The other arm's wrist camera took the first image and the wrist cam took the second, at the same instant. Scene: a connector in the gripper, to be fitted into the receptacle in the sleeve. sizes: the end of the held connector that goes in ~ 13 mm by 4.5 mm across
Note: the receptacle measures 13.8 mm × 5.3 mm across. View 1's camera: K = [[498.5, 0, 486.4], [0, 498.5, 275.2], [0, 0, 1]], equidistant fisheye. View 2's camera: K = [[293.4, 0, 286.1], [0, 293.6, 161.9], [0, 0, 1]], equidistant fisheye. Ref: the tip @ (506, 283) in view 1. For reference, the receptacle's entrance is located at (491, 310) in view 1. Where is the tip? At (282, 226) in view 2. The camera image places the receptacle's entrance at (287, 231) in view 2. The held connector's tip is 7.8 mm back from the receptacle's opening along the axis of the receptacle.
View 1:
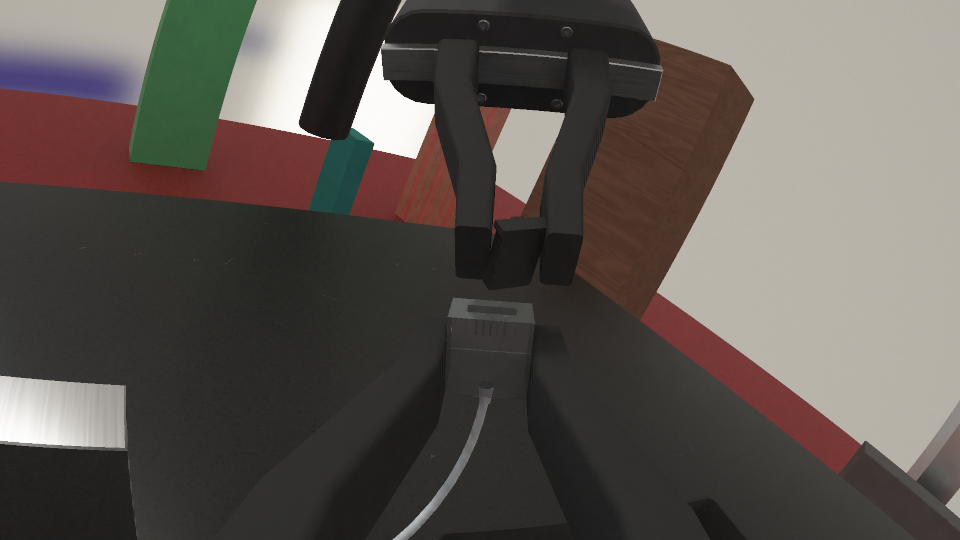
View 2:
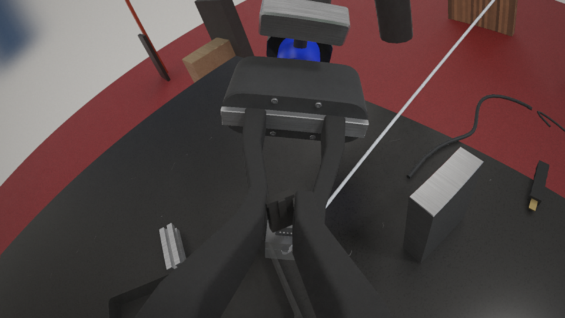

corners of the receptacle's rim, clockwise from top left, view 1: (467, 304), (516, 308), (516, 315), (466, 311)
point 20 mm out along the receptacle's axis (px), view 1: (497, 239)
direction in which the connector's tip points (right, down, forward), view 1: [-0.21, 0.77, 0.60]
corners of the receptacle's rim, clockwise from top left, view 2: (275, 226), (300, 228), (300, 237), (274, 235)
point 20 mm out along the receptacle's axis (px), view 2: (290, 213)
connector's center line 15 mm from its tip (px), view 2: (279, 203)
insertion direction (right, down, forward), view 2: [-0.06, 0.63, 0.77]
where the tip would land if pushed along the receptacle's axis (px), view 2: (281, 232)
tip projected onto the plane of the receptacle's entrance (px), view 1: (503, 309)

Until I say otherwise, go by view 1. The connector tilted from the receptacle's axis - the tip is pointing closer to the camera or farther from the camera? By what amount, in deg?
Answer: farther, 19°

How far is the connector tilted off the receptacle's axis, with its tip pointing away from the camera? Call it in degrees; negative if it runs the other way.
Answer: 19

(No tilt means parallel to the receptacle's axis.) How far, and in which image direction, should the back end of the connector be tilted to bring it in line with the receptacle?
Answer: 10° to the left

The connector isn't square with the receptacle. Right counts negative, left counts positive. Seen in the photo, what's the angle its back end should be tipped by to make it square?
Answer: 10°

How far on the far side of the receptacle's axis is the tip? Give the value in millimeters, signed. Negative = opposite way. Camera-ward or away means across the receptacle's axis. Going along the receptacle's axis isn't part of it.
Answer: 0.9

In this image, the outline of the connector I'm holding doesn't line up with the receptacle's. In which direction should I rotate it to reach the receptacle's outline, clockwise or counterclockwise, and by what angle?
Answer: Clockwise, 30°.

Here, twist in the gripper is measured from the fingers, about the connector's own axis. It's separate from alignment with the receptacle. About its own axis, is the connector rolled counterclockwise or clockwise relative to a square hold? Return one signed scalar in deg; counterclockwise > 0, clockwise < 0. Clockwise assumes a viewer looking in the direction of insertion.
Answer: 29
